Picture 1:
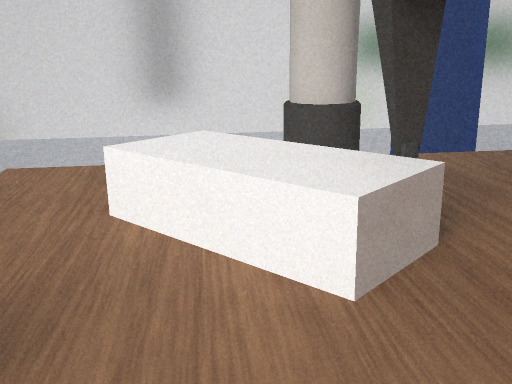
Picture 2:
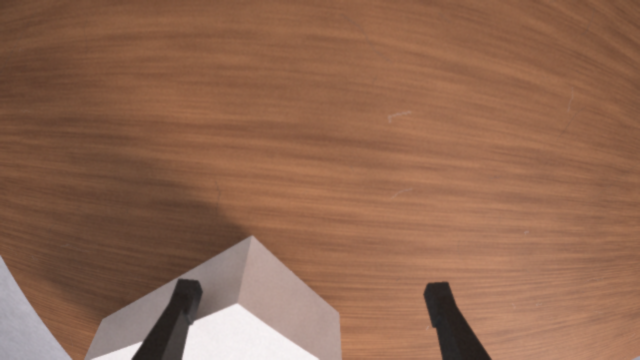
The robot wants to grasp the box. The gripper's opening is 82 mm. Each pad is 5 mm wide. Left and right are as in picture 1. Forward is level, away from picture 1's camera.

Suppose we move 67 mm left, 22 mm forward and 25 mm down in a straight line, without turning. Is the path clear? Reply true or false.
false
